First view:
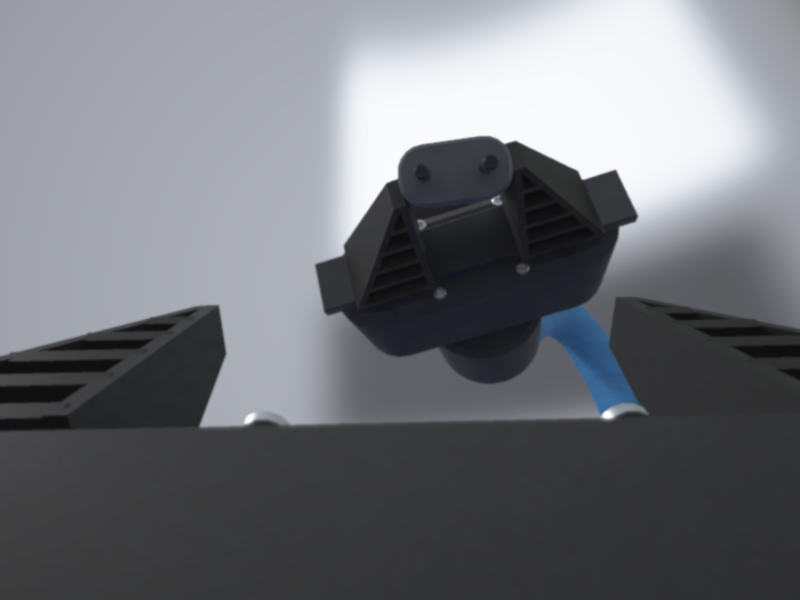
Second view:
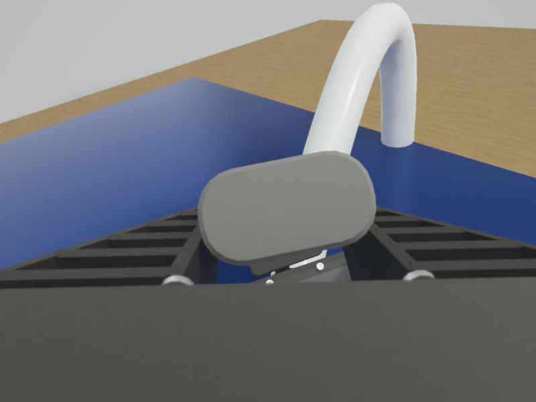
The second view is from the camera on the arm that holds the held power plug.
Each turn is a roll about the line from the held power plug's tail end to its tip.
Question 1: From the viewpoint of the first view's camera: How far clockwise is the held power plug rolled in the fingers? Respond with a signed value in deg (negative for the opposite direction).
10.1
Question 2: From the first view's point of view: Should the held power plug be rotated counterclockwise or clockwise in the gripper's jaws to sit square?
Counterclockwise
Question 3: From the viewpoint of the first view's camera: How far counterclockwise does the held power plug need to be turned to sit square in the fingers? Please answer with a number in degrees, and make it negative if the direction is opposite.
10.1
